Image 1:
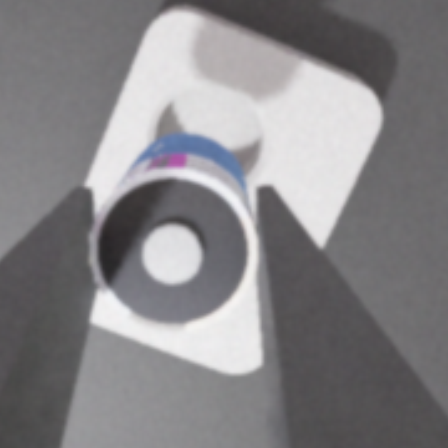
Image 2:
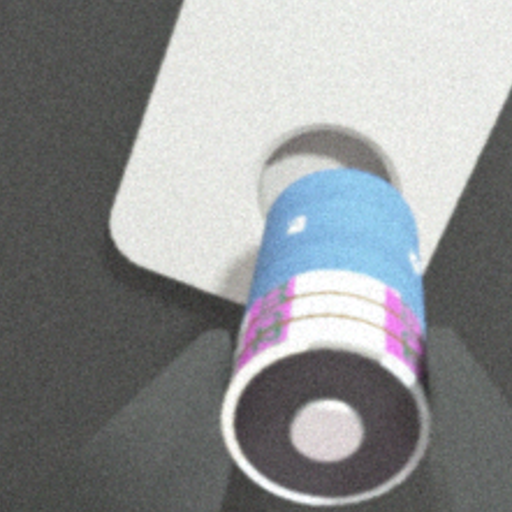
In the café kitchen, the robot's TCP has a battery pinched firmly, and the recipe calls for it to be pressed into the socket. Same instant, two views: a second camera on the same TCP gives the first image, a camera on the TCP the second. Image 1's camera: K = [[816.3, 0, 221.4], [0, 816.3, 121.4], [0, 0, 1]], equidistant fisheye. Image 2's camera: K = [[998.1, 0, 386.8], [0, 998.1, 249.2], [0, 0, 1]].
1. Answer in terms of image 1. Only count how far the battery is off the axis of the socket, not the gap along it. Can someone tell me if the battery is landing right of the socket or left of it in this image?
It's landing left of it.
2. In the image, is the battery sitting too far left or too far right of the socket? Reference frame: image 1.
Left
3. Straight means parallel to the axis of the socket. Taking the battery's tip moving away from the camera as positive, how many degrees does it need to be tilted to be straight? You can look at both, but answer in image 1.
-8°
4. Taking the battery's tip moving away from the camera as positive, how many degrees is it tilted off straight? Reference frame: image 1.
8°
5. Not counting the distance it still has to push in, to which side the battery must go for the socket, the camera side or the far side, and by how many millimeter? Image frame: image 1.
To the camera side, 3.7 mm.
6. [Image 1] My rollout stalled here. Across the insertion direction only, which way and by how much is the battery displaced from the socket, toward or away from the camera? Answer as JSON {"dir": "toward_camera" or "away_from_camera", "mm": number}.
{"dir": "away_from_camera", "mm": 3.7}
